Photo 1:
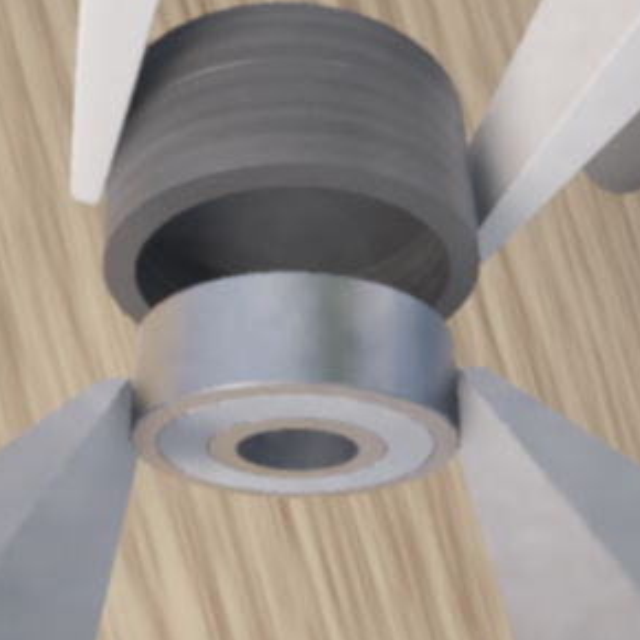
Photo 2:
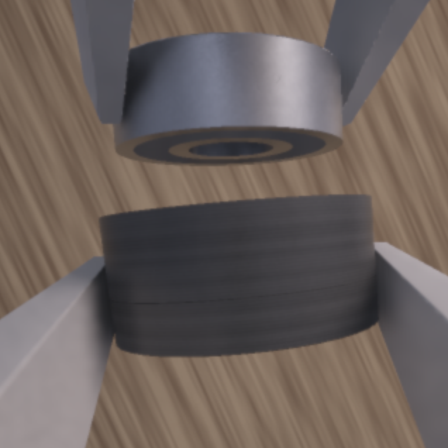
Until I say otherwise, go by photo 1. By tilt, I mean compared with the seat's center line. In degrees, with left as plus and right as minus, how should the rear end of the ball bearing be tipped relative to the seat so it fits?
-2.4°
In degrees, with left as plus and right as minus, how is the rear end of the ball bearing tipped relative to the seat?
+2.4°
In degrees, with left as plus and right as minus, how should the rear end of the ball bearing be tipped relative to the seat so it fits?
-2.4°
